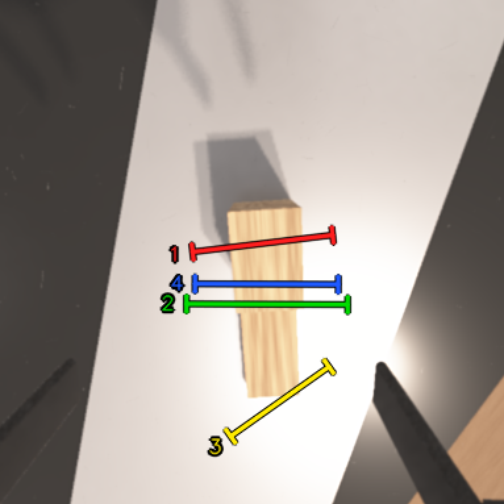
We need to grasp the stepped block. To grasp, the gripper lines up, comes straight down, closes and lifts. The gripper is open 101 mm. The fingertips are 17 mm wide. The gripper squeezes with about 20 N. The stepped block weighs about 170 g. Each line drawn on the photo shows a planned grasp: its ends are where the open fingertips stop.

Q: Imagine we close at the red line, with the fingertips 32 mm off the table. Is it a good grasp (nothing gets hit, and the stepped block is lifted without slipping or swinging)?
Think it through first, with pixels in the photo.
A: Open fingertips: (192, 251) and (332, 235)
Way in: clear.
The fingers overlap it by 37 mm from their tips.
Width at the pads: 45 mm
Once gripped, the pads press on it head-on.
Weight: about 170 g
Center of mass: (267, 278), 27 mm horizontally from the middle of where it's gripped
The pads can hold that.
Answer: Yes
